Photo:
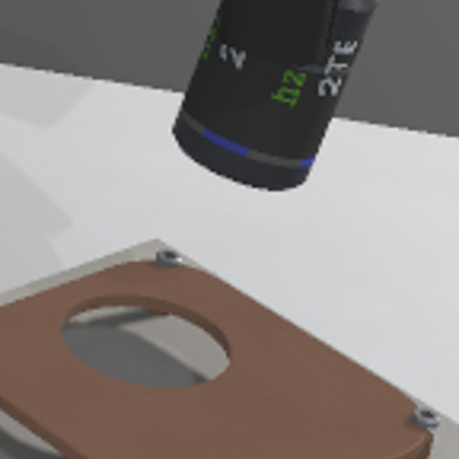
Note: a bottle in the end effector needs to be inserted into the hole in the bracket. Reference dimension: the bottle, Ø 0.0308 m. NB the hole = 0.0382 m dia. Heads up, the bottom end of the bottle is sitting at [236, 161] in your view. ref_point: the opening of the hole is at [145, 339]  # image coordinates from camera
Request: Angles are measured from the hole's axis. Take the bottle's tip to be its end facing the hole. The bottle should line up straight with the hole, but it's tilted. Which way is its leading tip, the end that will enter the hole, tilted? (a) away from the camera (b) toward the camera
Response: b

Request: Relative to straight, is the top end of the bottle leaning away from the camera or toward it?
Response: It leans 8.0 degrees away from the camera.

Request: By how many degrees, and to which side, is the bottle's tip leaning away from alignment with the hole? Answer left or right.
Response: 10.5 degrees, left

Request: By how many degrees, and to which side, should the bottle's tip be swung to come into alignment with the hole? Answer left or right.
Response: 10.5 degrees, right

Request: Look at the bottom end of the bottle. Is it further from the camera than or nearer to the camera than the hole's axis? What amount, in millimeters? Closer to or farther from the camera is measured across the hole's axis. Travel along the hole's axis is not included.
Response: further, 7.5 mm

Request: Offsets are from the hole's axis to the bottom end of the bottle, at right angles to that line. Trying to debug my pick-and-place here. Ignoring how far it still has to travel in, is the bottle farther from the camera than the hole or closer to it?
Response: Farther

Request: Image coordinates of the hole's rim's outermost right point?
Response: [231, 356]

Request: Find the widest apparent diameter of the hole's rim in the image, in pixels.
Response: 174 px

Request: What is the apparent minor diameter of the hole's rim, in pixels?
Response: 88 px

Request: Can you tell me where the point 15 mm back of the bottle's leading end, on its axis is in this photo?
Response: [260, 99]

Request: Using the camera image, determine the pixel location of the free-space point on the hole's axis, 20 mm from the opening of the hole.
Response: [159, 261]

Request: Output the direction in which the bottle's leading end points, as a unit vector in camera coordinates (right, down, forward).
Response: [-0.30, 0.91, 0.29]

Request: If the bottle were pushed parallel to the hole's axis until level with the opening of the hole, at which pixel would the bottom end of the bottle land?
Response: [204, 333]
